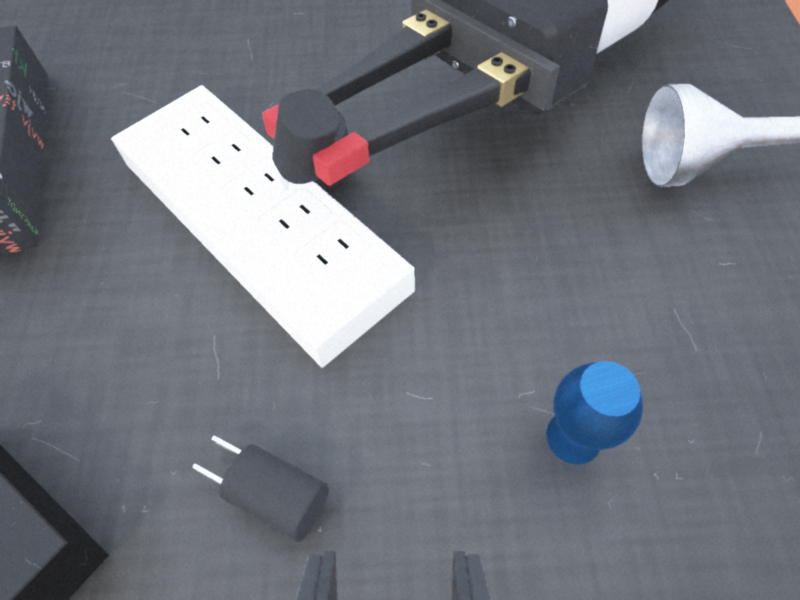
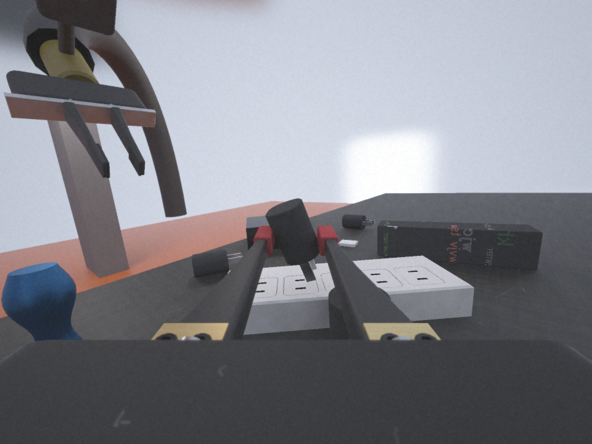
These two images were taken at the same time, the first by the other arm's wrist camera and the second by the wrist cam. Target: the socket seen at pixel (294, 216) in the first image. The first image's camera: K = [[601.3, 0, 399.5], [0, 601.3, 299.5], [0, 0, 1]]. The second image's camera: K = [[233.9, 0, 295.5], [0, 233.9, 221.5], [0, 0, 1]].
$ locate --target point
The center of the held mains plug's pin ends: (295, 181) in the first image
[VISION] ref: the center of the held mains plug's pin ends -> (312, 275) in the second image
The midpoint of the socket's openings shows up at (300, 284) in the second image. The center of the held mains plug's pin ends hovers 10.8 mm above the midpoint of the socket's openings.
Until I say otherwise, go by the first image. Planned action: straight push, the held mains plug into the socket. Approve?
No. Tilt the held mains plug's tail end 14° left and 13° away from the camera, pivoting on its tip. Roll it 11° counterclockwise, as seen from its tail end. Shift the held mains plug 5 mm left and 12 mm toward the camera. Then push it straight in.
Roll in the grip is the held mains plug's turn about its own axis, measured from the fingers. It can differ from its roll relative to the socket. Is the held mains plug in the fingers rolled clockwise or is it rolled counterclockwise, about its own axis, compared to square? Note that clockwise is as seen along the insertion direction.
Clockwise
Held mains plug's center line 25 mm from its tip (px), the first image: (302, 150)
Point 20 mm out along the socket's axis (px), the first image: (286, 189)
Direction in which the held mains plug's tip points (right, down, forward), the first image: [-0.27, 0.36, 0.90]
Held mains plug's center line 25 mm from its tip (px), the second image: (299, 243)
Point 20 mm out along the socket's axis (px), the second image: (298, 258)
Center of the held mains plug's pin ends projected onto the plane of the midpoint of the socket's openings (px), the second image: (313, 289)
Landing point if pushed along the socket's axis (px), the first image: (299, 195)
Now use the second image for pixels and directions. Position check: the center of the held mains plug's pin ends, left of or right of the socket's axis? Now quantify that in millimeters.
Right, 9 mm
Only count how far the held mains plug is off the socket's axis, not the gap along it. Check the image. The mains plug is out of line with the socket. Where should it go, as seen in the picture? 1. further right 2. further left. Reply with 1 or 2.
2
